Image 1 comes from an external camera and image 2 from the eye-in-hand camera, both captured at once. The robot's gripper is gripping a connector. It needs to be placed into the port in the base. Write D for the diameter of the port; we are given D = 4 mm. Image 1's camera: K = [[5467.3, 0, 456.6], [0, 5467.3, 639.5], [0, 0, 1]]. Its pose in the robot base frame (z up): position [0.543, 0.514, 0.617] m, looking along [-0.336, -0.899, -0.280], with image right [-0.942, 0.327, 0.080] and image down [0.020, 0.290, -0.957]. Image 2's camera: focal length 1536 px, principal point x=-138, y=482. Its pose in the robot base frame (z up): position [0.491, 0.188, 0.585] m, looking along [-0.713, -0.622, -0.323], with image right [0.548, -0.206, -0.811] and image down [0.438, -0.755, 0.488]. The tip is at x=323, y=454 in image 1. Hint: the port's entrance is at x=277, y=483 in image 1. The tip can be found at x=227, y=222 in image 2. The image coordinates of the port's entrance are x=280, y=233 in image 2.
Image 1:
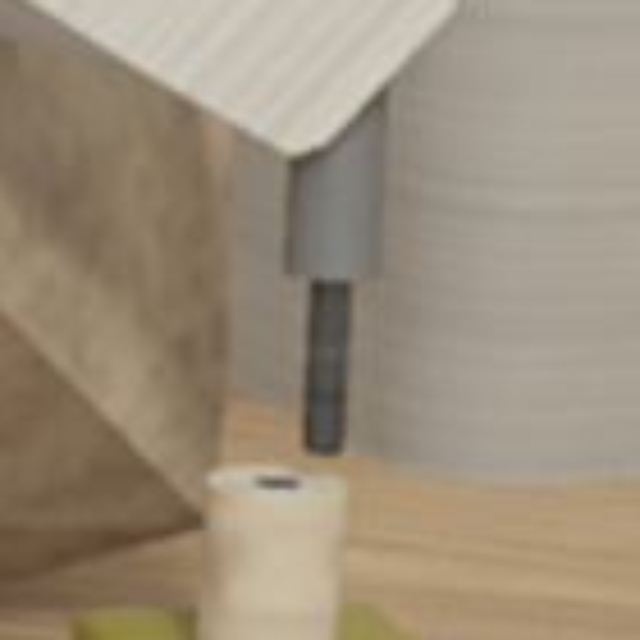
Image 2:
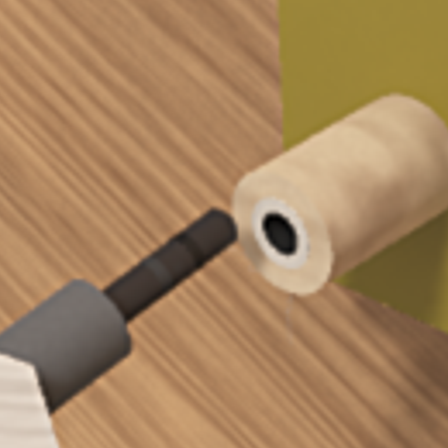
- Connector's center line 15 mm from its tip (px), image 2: x=90, y=325
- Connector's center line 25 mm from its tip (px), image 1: x=338, y=136
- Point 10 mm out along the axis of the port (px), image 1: x=286, y=360
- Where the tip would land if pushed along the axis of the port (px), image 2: x=251, y=208
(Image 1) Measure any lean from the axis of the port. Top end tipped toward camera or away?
away
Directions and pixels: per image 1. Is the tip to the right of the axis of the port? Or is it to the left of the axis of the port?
Right
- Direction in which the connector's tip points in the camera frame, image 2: [0.78, -0.59, 0.21]
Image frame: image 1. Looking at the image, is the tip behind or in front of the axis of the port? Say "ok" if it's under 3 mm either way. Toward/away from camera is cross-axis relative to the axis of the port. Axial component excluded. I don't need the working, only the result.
ok
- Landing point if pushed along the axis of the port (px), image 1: x=320, y=487
